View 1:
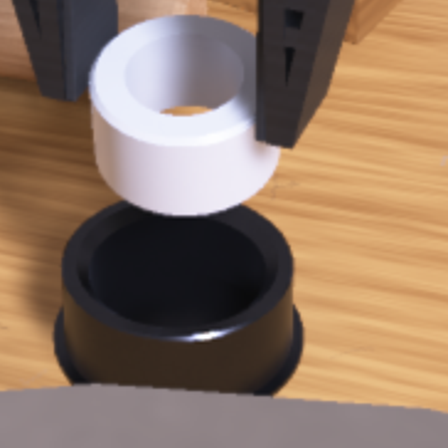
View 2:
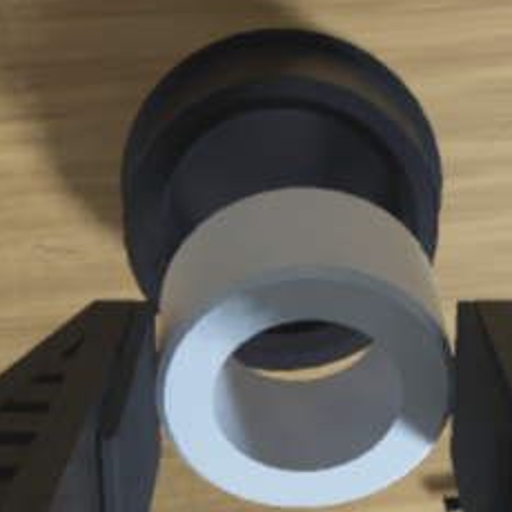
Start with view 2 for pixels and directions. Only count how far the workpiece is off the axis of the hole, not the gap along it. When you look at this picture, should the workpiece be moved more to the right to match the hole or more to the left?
left
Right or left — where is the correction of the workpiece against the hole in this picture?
Left
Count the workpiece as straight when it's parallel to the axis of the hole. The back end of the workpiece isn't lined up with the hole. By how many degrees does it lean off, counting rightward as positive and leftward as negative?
+2.6°
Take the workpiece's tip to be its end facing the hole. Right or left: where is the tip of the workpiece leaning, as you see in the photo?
left
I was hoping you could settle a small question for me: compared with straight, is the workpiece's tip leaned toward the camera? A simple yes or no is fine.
Yes
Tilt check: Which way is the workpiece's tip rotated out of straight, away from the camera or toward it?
The tip is rotated 9.5° toward the camera.
